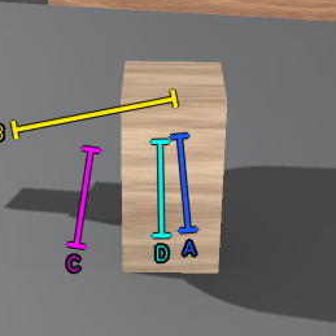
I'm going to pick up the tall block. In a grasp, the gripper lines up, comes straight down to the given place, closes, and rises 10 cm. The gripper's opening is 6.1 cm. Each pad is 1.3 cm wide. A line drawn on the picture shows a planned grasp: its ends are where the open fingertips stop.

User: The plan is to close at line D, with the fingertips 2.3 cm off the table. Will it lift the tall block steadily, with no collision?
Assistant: Yes.
